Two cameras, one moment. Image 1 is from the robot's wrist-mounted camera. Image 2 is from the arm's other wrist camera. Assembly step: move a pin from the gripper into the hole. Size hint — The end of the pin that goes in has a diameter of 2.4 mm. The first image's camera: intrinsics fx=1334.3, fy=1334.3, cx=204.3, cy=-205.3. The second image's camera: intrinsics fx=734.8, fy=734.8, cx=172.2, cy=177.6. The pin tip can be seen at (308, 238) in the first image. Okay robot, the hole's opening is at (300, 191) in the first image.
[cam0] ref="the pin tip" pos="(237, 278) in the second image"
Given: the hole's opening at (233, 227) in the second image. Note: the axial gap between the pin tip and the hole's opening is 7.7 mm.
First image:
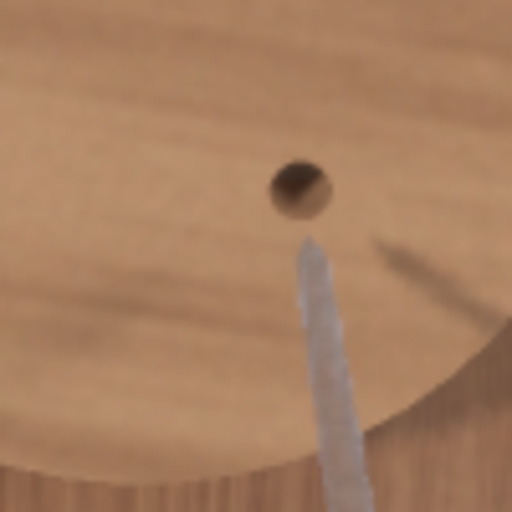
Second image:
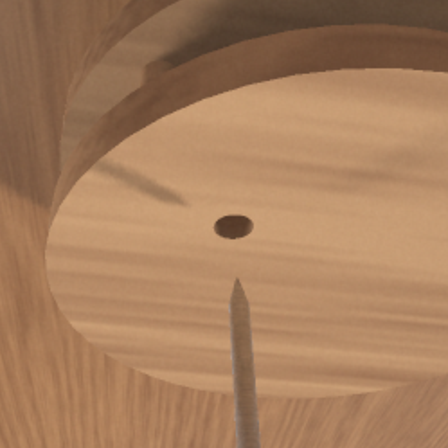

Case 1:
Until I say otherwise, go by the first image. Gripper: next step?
It's lined up and straight, so guide it straight in.
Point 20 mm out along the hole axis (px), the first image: (322, 332)
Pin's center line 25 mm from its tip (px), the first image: (342, 460)
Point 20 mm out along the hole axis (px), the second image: (243, 375)
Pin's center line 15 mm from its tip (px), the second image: (245, 399)
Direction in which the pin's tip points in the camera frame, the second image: [0.00, -0.75, 0.66]
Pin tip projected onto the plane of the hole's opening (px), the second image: (233, 227)
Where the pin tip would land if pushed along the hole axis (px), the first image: (300, 191)
